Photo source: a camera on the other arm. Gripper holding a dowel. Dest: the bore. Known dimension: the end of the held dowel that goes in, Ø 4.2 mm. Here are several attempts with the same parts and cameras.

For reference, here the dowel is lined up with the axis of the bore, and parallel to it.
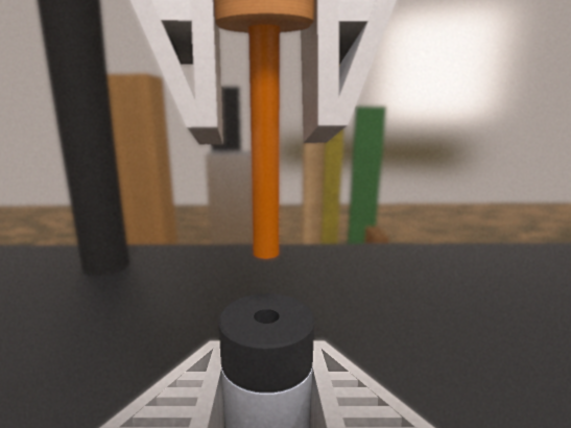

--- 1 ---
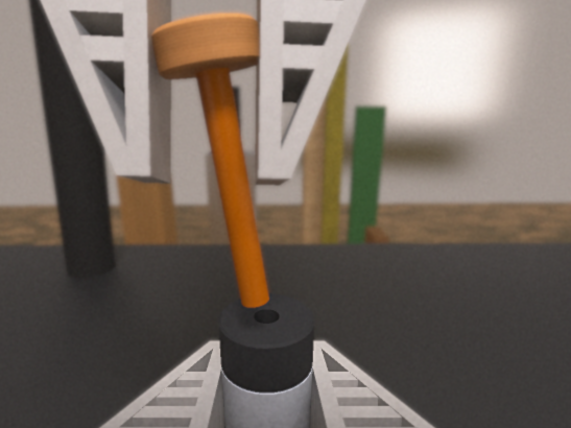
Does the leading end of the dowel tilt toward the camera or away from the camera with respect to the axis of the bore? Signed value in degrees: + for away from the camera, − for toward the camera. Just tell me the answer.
-2
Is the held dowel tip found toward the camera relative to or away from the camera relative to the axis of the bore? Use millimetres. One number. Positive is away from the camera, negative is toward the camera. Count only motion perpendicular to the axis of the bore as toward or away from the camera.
-6.0
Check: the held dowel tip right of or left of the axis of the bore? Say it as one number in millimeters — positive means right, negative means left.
-1.8
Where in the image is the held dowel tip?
(255, 300)
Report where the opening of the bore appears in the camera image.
(266, 316)

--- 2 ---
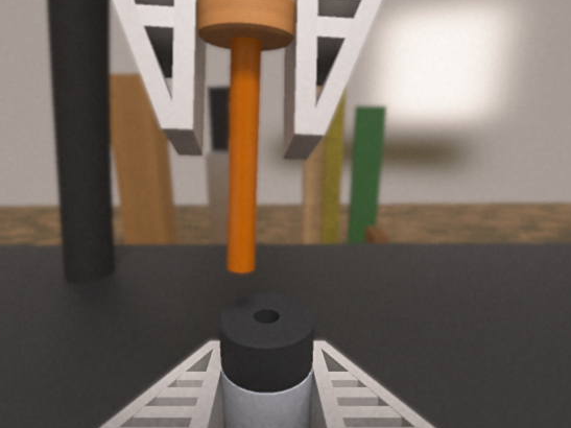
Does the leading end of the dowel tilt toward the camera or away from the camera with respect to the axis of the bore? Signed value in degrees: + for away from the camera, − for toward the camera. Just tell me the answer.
-7
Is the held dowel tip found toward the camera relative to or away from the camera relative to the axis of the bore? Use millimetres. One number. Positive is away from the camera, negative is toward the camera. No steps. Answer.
-2.7
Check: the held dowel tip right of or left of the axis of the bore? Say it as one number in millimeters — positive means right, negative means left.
-4.0
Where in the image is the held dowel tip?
(240, 268)
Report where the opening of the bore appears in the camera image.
(266, 316)

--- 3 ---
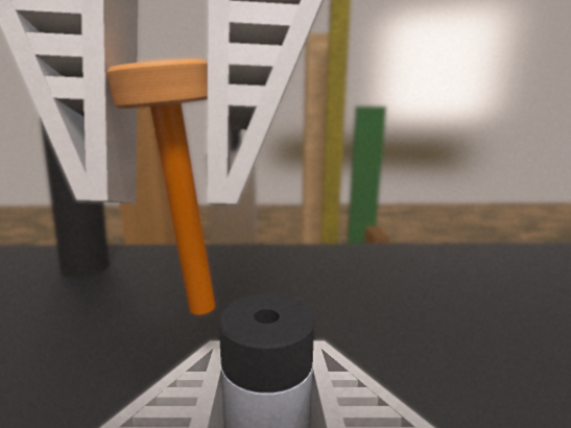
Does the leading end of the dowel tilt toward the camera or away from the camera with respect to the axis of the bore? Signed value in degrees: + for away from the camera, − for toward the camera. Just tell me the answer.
1
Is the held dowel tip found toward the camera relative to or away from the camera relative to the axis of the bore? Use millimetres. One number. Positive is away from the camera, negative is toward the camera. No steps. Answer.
-0.2
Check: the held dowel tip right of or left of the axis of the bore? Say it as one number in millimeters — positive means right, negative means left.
-10.7
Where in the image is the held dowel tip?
(202, 307)
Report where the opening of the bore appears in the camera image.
(266, 316)

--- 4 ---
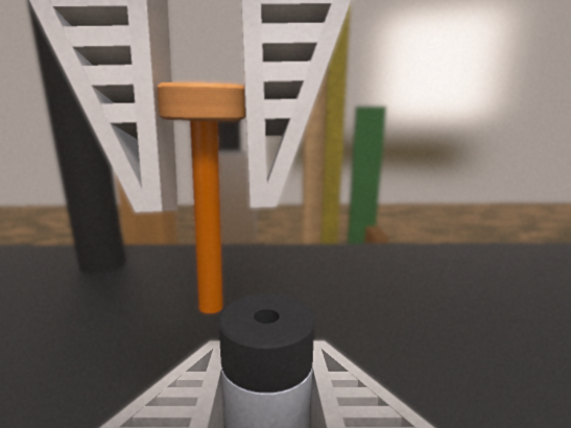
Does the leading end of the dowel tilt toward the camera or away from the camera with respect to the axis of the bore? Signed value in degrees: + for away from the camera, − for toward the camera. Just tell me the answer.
-1
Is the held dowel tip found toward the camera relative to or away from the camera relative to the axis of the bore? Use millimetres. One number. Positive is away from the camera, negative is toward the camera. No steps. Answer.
3.6
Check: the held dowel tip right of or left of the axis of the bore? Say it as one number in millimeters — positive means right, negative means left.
-9.6
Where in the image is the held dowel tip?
(210, 307)
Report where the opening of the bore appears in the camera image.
(266, 316)
